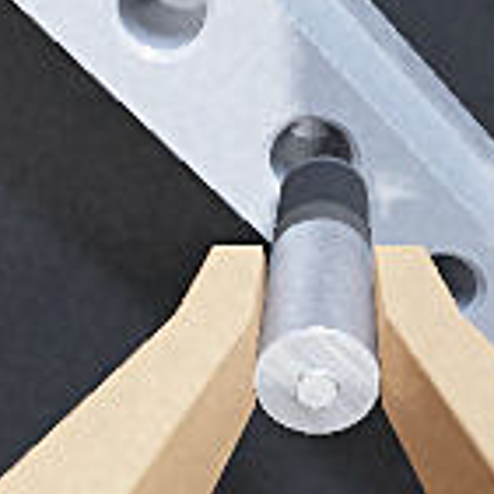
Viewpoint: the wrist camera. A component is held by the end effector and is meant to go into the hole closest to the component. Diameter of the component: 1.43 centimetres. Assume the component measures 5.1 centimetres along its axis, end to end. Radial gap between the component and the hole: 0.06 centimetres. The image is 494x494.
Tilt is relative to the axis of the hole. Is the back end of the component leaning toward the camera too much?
Yes

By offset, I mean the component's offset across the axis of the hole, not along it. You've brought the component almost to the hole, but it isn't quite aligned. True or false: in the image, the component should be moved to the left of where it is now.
True

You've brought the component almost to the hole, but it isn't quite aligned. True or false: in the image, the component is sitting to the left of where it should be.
False

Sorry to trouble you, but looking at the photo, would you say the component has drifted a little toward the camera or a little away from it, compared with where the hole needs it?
toward
